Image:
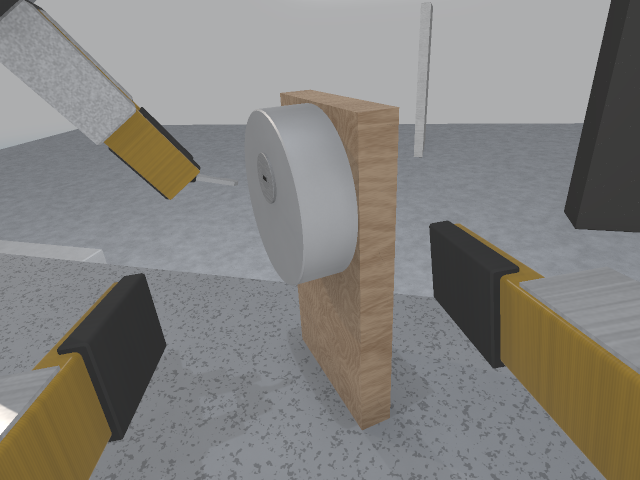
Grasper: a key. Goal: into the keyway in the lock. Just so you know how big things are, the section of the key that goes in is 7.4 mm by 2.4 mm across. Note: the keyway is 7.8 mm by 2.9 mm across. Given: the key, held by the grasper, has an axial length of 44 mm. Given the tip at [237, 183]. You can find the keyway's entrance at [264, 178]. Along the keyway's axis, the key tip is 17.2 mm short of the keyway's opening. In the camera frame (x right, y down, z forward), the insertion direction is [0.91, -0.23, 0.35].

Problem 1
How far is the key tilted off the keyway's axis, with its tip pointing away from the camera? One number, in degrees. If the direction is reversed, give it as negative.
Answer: +7

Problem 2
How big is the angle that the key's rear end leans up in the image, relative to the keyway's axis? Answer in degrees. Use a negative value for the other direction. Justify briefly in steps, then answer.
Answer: Tip at [237, 183]
20 mm back along its center line: [204, 178]
If it were straight, that would be at [204, 189]
The difference has a component of 10.8 px up in the image
At about 1.74 px/mm, that's 10.8 / 1.74 = 6.2 mm
Its rear end leans asin(6.2 / 20) = 18° that way, so its tip points down in the image
Final answer: +18

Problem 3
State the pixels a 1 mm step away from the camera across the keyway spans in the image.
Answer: 0.4

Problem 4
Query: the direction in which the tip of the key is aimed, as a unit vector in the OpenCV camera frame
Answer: [0.87, 0.08, 0.48]

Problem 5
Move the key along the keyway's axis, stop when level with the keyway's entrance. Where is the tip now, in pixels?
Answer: [264, 178]

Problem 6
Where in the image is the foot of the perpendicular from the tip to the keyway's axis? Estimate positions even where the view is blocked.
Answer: [237, 183]
